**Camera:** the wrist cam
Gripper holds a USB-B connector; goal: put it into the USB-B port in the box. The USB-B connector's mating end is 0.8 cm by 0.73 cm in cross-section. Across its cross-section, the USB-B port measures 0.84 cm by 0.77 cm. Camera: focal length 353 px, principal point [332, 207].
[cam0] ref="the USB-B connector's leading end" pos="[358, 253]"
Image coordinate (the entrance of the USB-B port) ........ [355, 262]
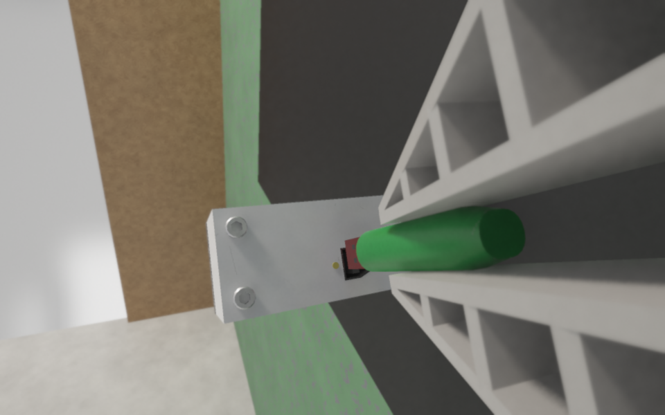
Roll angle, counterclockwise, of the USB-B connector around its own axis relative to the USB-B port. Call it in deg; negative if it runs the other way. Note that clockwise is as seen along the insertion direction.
-1

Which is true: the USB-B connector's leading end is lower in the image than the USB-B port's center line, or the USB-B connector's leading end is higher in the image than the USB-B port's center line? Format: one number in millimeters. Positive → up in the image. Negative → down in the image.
2.5

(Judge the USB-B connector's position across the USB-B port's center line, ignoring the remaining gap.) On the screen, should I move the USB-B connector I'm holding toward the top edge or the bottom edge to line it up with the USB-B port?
bottom

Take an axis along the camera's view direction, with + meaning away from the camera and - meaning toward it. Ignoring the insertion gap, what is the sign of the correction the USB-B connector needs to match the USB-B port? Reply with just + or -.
+

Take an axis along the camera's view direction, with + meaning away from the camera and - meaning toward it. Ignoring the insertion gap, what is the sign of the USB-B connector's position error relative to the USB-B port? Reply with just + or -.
-

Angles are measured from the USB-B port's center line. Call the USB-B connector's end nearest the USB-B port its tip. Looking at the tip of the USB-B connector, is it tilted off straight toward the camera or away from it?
Away

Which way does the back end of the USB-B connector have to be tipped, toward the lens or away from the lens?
Away from the lens
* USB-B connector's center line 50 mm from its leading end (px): [495, 234]
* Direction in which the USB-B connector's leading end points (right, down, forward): [-0.35, 0.18, 0.92]
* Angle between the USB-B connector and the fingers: 6°
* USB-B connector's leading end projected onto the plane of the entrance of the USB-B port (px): [348, 254]
